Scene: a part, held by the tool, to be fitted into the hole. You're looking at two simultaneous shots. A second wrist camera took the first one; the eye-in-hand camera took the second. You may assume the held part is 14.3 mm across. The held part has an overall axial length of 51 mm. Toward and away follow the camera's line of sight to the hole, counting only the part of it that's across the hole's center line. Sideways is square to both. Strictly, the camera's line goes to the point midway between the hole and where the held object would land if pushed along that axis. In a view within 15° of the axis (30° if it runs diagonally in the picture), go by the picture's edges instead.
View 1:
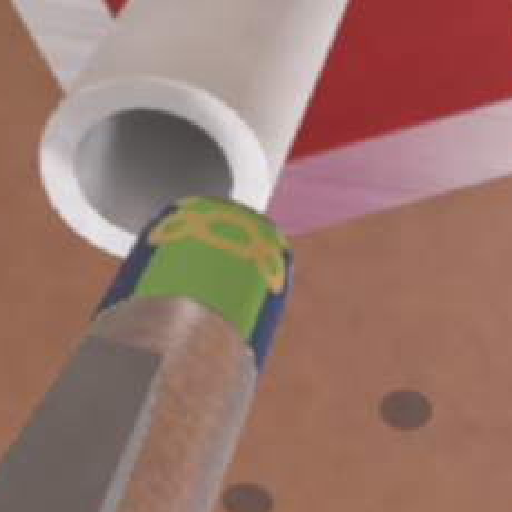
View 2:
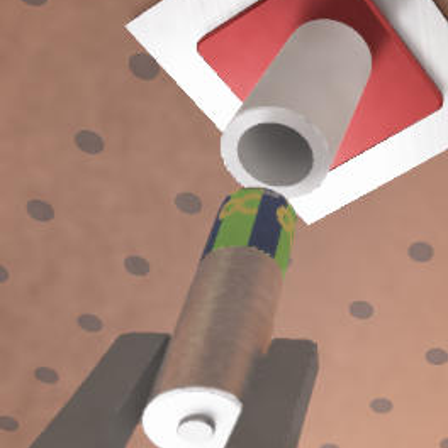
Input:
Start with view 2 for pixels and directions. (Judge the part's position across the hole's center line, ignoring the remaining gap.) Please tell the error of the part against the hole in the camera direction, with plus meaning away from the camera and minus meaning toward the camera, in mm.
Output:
+8 mm
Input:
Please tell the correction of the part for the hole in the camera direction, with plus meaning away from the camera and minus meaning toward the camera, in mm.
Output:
-8 mm
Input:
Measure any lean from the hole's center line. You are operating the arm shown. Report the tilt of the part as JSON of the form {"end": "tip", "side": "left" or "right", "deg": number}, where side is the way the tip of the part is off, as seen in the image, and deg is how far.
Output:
{"end": "tip", "side": "left", "deg": 6.5}
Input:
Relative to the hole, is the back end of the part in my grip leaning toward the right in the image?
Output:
Yes
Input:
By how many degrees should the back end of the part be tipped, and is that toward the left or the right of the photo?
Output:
6.5°, toward the left.
